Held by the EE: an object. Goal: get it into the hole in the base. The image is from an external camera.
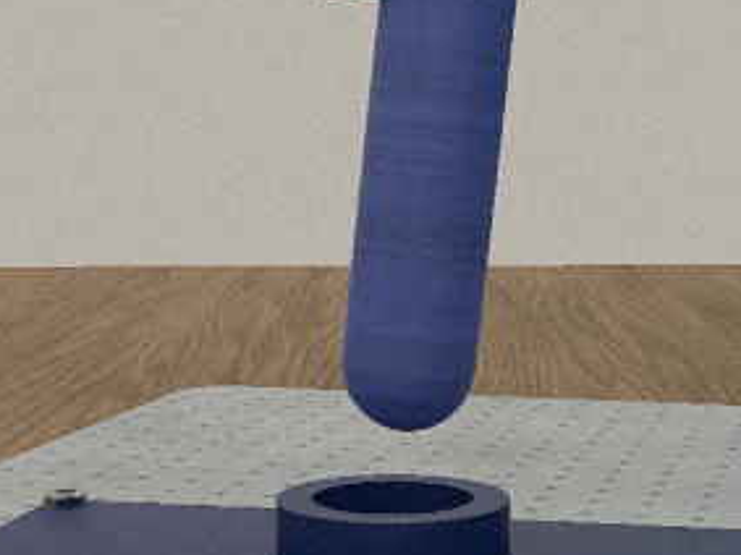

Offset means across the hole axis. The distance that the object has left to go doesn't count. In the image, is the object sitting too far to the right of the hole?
Yes
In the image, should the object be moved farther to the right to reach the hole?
No
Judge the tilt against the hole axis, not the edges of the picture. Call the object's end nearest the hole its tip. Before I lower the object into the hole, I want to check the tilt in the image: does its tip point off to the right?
No
